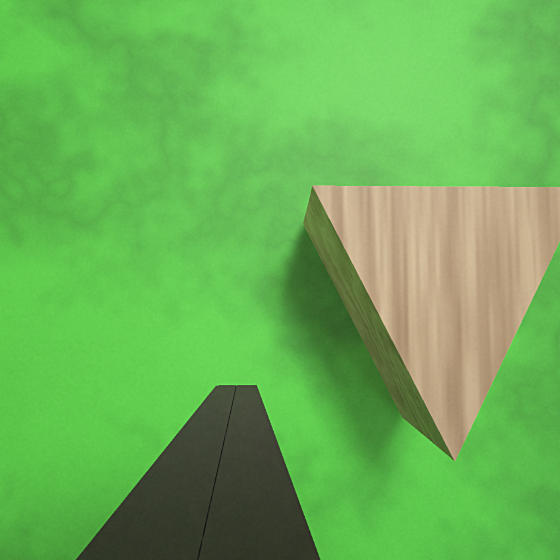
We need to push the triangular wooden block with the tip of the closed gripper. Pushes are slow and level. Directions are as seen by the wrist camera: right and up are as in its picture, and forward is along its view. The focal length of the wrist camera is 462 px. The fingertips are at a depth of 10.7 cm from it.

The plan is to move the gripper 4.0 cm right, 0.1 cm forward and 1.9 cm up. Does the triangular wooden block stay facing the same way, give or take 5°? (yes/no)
no

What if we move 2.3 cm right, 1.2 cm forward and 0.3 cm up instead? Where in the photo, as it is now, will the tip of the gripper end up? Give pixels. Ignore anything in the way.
[332, 372]

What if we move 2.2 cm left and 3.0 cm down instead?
[142, 525]
